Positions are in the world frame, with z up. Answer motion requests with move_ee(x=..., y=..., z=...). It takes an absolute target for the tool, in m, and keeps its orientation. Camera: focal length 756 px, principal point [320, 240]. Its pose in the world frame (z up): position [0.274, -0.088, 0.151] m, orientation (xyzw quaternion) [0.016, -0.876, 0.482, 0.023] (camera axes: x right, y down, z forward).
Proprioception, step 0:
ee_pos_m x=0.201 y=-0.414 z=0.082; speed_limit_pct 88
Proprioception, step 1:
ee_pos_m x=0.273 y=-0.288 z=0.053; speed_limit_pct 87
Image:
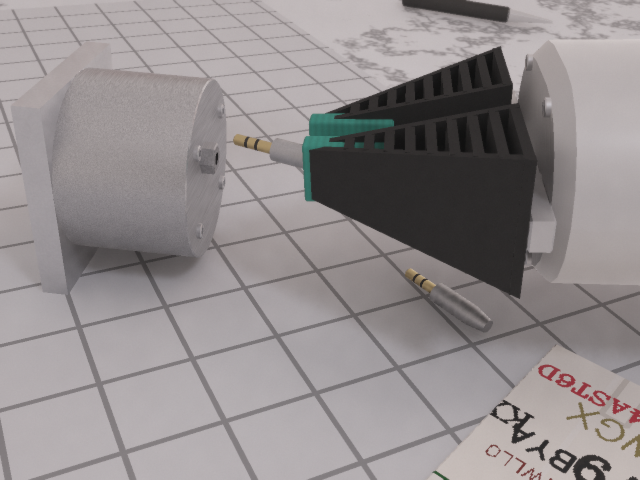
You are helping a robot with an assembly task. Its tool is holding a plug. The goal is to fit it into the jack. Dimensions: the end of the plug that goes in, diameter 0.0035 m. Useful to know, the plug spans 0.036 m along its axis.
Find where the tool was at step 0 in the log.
x=0.201 y=-0.414 z=0.082

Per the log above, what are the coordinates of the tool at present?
x=0.273 y=-0.288 z=0.053

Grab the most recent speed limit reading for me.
87%
